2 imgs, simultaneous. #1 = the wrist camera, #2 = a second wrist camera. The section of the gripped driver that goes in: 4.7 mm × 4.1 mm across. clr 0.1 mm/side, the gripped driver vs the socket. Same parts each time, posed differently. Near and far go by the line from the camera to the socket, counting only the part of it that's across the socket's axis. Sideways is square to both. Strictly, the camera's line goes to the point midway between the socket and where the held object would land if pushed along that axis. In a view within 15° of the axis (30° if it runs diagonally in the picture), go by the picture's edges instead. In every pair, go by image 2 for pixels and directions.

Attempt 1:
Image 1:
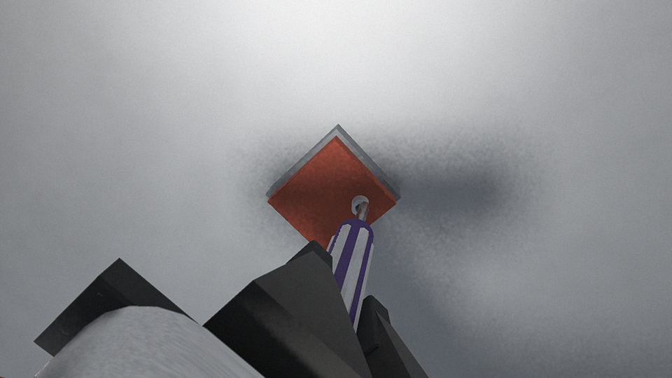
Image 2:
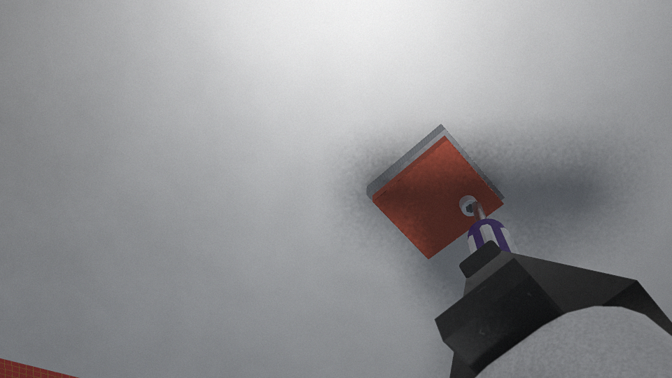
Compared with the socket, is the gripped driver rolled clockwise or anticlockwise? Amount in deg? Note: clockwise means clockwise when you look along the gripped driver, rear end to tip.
0 degrees
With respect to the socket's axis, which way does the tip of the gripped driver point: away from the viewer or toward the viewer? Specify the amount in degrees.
4 degrees away
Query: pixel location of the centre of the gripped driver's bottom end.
(476, 205)
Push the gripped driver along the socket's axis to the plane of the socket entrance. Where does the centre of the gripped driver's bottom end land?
(475, 205)

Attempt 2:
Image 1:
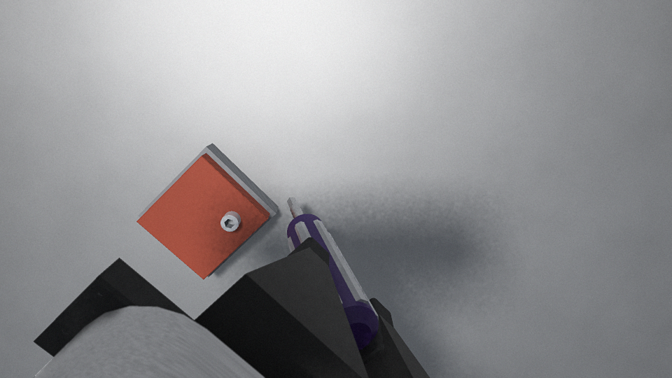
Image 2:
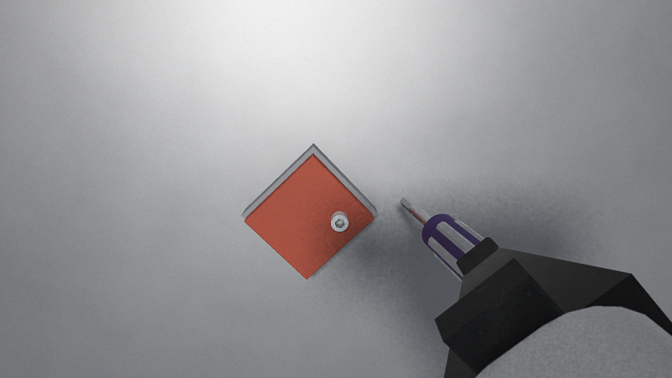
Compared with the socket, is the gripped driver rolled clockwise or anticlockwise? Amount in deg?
11 degrees anticlockwise
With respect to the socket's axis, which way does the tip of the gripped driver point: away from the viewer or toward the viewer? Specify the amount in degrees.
10 degrees toward
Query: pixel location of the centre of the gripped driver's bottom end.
(404, 201)
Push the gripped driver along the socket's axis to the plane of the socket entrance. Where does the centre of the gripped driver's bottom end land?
(403, 199)

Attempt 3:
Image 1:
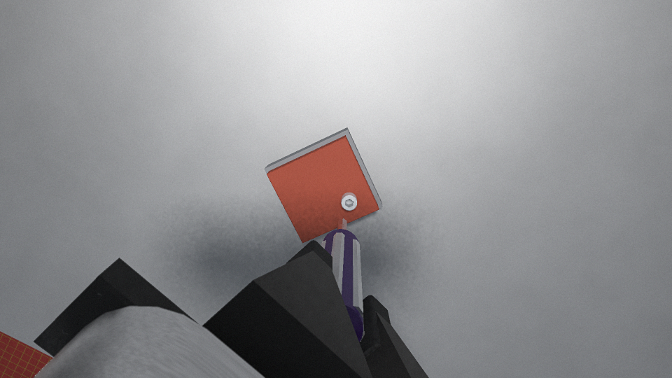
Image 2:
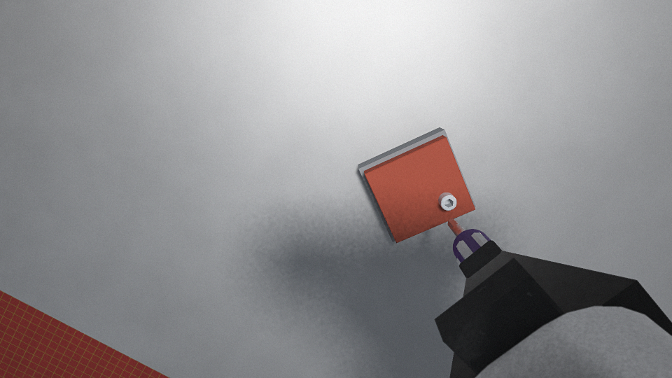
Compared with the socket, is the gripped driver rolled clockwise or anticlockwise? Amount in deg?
1 degree anticlockwise
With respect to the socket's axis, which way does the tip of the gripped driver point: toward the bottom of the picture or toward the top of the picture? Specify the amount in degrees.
2 degrees down
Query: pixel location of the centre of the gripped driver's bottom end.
(451, 222)
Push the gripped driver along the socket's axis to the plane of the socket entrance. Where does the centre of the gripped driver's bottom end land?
(442, 209)

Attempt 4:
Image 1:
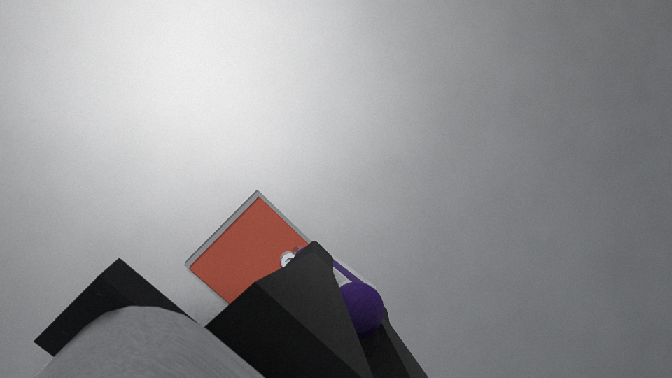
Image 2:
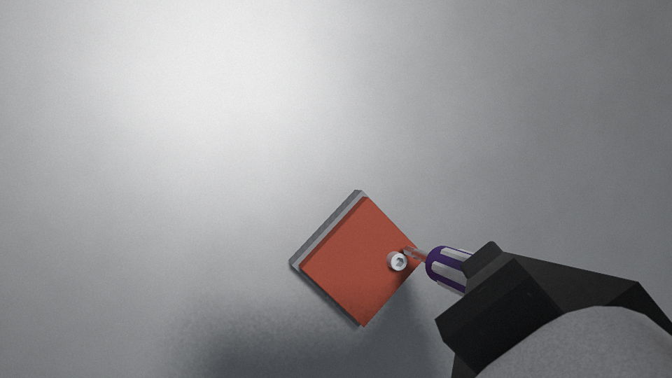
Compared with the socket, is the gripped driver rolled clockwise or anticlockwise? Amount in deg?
0 degrees
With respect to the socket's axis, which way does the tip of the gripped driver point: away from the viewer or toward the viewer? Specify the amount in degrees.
0 degrees
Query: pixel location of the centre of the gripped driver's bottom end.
(407, 250)
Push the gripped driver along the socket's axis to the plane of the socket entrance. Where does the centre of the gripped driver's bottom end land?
(405, 249)

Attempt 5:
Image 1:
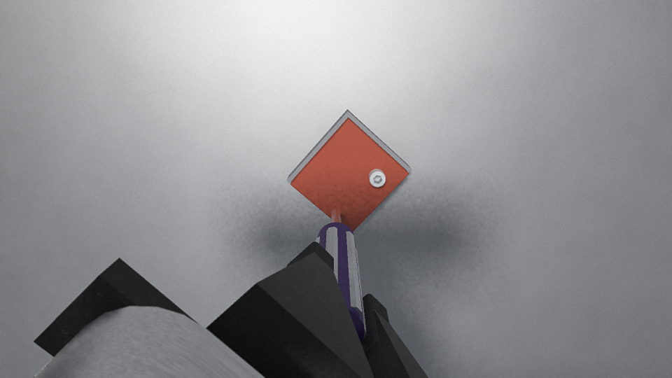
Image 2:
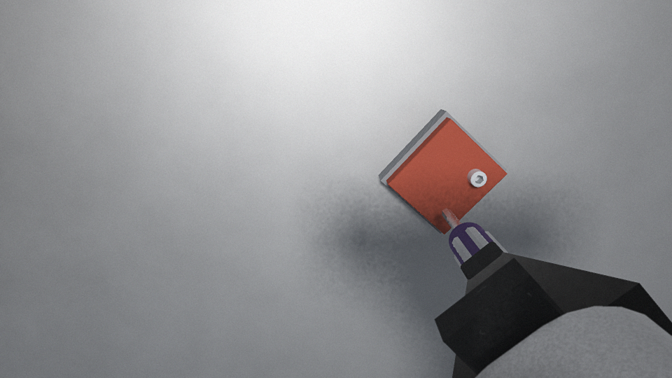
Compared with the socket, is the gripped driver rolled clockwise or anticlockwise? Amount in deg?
14 degrees clockwise
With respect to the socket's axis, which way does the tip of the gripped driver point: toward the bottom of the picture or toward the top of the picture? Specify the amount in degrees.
0 degrees
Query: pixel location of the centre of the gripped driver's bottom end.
(446, 212)
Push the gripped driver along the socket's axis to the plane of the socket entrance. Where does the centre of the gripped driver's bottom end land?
(435, 199)

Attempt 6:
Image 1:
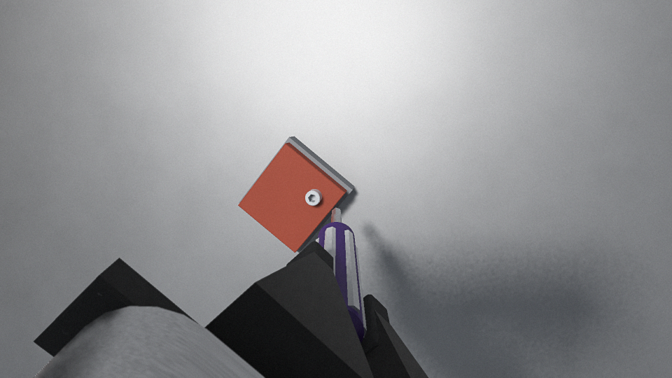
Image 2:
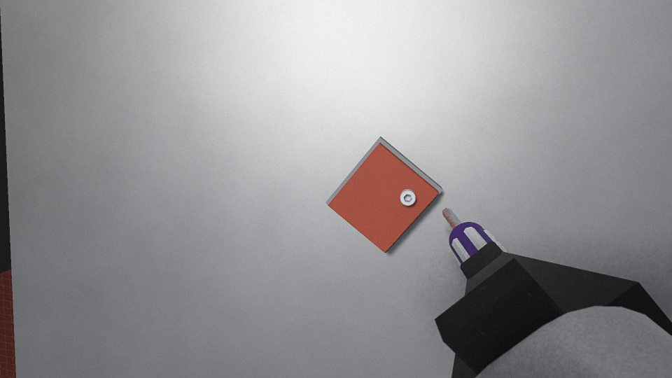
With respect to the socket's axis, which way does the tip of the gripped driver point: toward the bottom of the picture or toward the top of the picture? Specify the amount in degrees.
7 degrees up
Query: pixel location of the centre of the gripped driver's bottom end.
(446, 211)
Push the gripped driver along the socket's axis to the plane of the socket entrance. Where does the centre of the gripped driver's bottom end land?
(440, 200)
